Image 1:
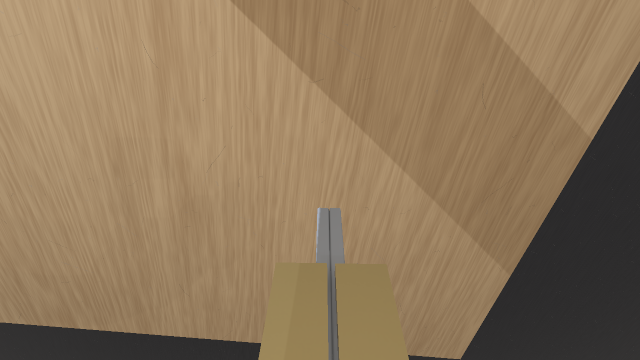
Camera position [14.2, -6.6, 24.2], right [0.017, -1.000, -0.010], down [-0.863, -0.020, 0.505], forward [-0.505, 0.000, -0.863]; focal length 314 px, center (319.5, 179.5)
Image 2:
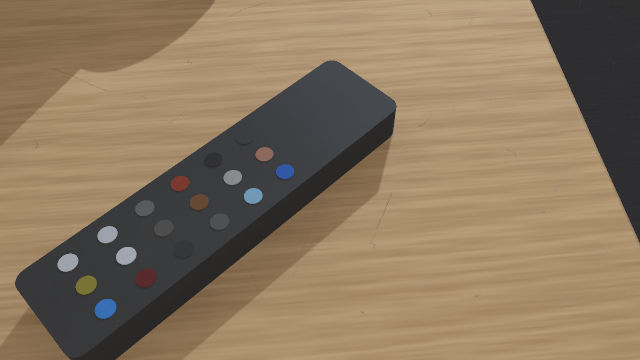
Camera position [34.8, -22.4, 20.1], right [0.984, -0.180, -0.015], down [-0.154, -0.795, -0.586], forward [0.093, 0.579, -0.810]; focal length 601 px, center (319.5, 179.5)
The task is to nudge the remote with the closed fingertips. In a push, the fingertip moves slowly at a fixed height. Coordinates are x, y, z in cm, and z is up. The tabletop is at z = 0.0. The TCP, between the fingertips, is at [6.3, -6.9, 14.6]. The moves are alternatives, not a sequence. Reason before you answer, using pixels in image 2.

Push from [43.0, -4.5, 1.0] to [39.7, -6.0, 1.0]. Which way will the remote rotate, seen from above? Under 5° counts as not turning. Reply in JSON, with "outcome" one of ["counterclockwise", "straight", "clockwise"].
Center of mass: [227, 196]
Path: [436, 83] to [371, 118]
Looking along the push, its line passes 0.1 cm left of the center of mass.
That leaves almost no lever to turn it.
Answer: {"outcome": "straight"}

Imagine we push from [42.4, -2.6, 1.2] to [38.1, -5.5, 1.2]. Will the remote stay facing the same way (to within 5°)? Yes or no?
Center of mass: [227, 196]
Path: [413, 52] to [332, 112]
The line of the push goes through the center of mass.
That leaves almost no lever to turn it.
Answer: Yes
